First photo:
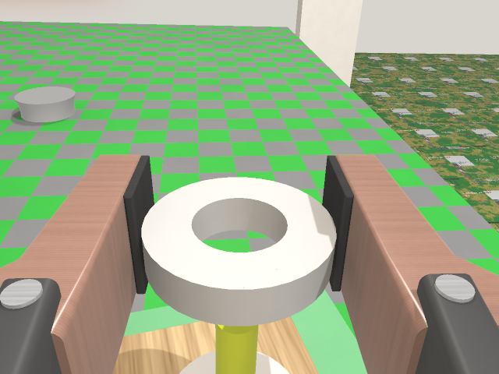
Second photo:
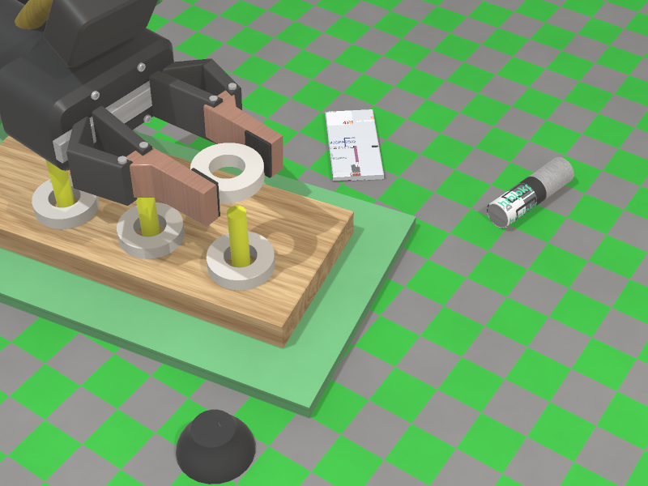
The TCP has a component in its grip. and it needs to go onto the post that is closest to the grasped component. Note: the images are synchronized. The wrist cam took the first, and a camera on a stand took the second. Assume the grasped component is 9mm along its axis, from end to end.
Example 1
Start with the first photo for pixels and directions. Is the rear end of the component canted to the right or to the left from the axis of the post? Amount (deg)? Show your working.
Lower end at [239, 256]
10 mm back along its center line: [239, 217]
If it were straight, that would be at [240, 217]
The difference has a component of 0.4 px to the left
At about 5.0 px/mm, that's 0.4 / 5.0 = 0.1 mm
Its rear end leans asin(0.1 / 10) = 1° that way, so its lower end points to the right
=> left, 1°

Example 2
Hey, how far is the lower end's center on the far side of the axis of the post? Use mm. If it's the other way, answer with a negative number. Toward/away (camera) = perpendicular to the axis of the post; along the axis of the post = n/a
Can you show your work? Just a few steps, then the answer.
The first photo: lower end at [239, 256], post at [237, 316]
The second photo: lower end at [228, 178], post at [236, 212]
Let g be the gap along the axis, d the offset away from the first photo's camera, and s the offset to the right in the first photo
s ≈ 0.0 mm
In the first photo it looks 12.2 mm out along the axis: 0.69 g + 0.72 d = 12.2
In the second photo it looks 18.2 mm out along the axis: 0.72 g - 0.51 d - 0.46 s = 18.2
Solving: g = 22.2 mm, d = -4.3 mm
=> -4.3

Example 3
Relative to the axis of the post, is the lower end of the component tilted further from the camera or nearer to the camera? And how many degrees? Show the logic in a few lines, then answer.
Lower end at [239, 256]
10 mm back along its center line: [239, 217]
If it were straight, that would be at [240, 217]
The difference has a component of 0.1 px further from the camera
At about 2.79 px/mm, that's 0.1 / 2.79 = 0.0 mm
Its rear end leans asin(0.0 / 10) = 0° that way
=> 0°
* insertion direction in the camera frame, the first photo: [-0.04, 0.88, 0.48]
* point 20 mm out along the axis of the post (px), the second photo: [234, 185]
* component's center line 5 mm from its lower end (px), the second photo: [227, 171]
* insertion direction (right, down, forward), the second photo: [0.00, 0.70, 0.72]
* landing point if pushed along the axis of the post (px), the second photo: [230, 208]
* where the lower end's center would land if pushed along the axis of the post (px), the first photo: [236, 330]
